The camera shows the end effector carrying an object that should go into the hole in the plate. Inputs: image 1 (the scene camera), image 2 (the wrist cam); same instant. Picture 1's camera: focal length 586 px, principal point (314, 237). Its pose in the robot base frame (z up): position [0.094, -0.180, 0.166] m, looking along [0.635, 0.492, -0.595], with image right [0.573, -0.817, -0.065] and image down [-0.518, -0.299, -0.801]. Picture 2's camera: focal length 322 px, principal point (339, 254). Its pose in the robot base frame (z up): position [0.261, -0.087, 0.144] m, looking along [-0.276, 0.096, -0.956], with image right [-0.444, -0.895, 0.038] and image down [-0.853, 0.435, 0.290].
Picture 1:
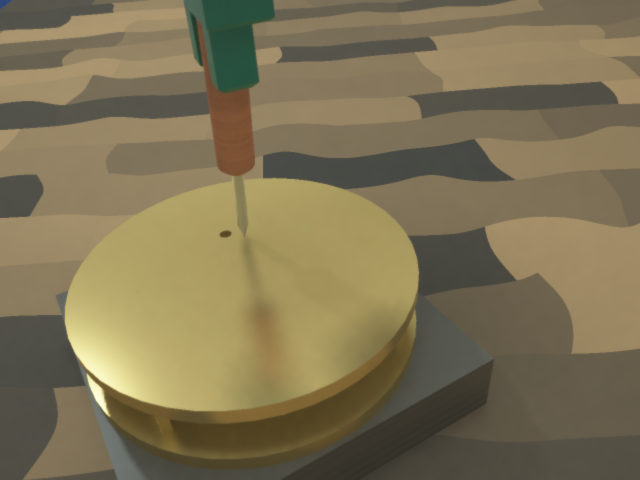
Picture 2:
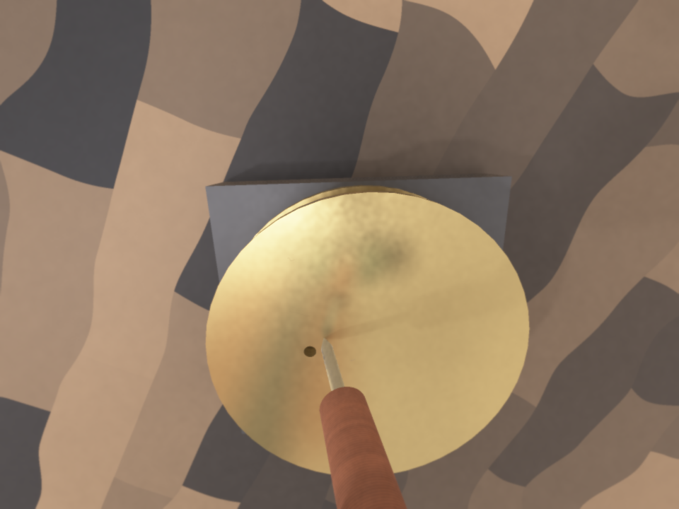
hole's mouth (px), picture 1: (225, 234)
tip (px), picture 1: (244, 235)
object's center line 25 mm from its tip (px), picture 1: (237, 179)
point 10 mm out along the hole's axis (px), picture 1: (220, 210)
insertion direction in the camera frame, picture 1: [0.06, 0.80, 0.59]
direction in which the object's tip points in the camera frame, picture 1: [0.00, 0.71, 0.70]
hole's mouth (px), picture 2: (310, 351)
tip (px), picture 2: (324, 338)
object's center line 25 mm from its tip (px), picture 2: (338, 389)
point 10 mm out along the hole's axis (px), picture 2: (308, 370)
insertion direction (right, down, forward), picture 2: [-0.04, -0.29, 0.96]
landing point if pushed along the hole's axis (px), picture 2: (324, 338)
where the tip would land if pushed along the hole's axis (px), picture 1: (244, 236)
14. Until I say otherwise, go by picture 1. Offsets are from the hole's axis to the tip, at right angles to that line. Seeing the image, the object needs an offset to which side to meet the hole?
The left
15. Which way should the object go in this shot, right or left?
It should go left.
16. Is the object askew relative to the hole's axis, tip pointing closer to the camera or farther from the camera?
farther
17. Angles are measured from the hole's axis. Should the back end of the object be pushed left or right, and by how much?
Left, 2.2°
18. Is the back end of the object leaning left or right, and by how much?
Right, 2.2°
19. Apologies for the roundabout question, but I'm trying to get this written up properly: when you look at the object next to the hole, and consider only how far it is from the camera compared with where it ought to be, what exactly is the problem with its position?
It's too close to the camera
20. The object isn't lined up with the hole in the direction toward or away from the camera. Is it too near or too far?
Too near
